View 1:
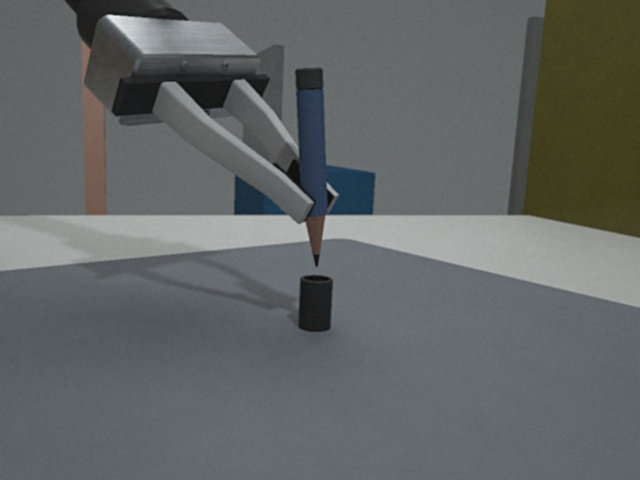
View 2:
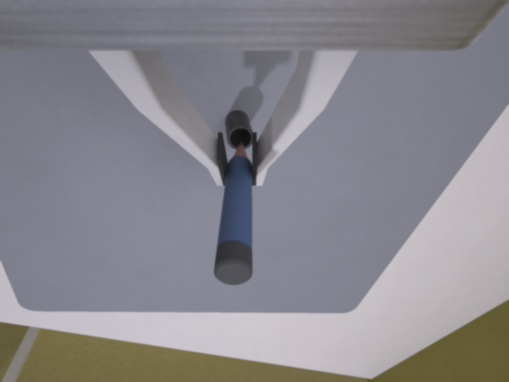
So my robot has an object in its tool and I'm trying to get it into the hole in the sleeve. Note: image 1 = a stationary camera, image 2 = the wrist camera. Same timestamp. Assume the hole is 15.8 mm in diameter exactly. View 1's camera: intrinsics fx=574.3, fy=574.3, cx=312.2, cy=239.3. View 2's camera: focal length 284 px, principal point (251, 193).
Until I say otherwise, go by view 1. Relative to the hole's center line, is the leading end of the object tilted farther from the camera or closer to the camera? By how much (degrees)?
6° farther
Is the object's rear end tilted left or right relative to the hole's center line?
left
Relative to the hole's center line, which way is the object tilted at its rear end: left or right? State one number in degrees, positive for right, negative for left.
-5
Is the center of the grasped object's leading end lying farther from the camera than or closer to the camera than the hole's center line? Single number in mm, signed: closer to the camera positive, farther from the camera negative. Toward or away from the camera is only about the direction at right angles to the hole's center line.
0.1
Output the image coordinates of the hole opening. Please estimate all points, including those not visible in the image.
(316, 278)
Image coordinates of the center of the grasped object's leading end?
(316, 266)
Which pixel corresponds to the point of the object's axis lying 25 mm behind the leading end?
(315, 225)
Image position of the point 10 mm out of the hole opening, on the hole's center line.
(317, 262)
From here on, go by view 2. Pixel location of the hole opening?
(240, 138)
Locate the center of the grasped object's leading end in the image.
(241, 142)
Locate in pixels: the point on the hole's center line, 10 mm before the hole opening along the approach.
(242, 144)
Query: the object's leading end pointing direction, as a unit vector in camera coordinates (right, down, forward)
[0.00, -0.59, 0.80]
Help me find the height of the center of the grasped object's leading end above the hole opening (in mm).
7.4
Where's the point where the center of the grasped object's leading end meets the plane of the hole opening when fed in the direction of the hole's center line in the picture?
(240, 138)
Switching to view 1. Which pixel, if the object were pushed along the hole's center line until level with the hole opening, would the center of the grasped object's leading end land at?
(316, 278)
